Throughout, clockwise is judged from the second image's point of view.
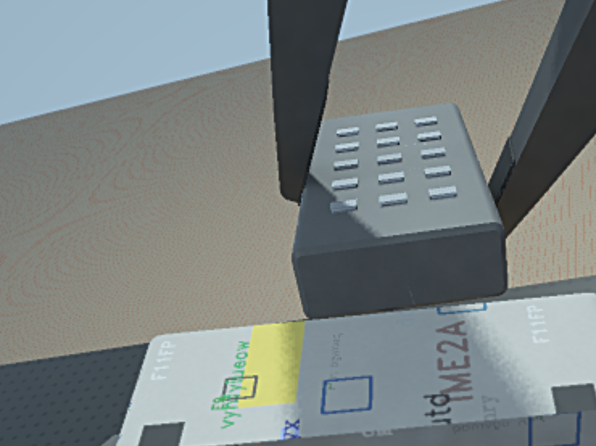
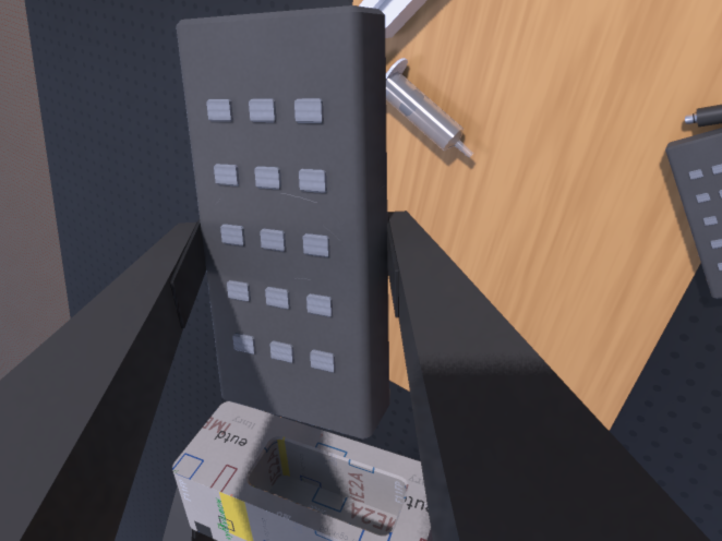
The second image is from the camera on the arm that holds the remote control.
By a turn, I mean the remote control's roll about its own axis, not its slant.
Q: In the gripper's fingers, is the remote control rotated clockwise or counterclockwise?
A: clockwise
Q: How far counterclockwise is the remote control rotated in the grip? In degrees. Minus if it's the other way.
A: -25
